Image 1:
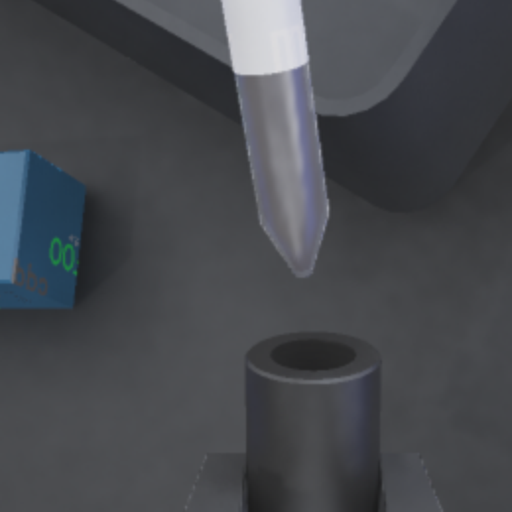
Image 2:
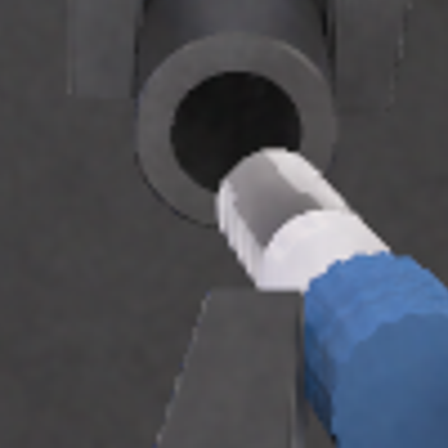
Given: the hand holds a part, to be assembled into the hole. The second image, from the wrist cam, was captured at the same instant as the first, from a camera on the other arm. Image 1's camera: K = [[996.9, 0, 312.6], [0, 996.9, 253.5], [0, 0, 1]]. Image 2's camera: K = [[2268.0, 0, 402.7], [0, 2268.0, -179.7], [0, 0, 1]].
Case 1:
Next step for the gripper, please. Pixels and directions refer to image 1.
Tilt the part's rear end 8° right and 8° to the far side, pivoting on its tip. Move the part 1.3 mm right. Then slide it straight in.
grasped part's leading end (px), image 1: [303, 273]
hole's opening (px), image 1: [313, 354]
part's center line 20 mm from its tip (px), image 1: [280, 123]
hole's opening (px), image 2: [236, 133]
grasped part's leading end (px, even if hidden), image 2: [254, 182]
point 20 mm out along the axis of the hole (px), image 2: [241, 220]
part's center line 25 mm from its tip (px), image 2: [316, 264]
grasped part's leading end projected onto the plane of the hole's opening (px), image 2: [251, 136]
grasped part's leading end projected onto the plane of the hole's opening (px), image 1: [303, 353]
